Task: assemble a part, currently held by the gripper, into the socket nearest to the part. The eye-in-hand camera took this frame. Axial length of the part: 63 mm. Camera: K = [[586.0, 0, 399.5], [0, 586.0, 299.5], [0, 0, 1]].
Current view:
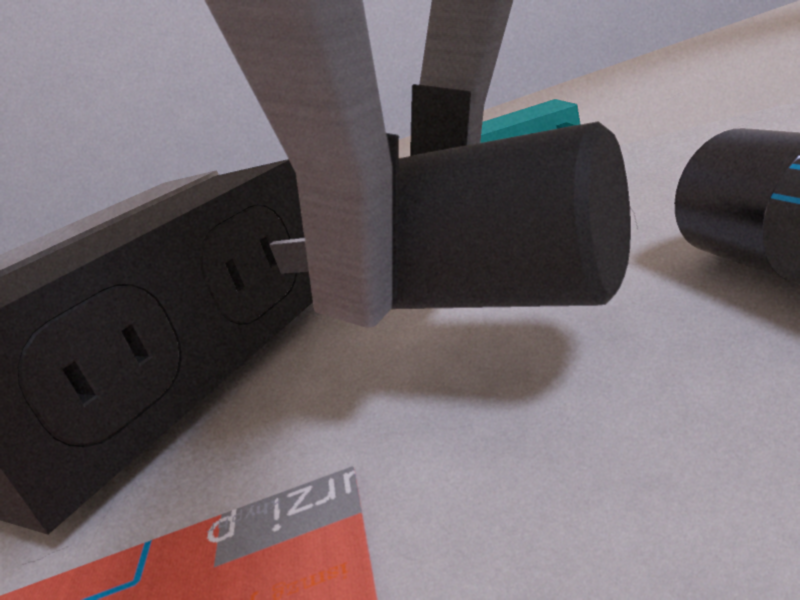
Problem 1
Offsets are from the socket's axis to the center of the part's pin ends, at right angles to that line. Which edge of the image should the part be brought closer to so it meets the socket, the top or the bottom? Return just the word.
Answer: bottom

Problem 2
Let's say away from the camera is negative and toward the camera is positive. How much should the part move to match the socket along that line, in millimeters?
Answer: -9 mm

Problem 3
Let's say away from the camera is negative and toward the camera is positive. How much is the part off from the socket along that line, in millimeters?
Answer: +9 mm

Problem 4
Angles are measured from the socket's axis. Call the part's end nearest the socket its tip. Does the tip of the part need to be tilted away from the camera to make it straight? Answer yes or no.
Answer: no

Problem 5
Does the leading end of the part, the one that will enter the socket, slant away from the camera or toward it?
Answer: away

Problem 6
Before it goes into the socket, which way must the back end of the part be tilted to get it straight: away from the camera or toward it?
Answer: The back end must be tilted 2° away from the camera.
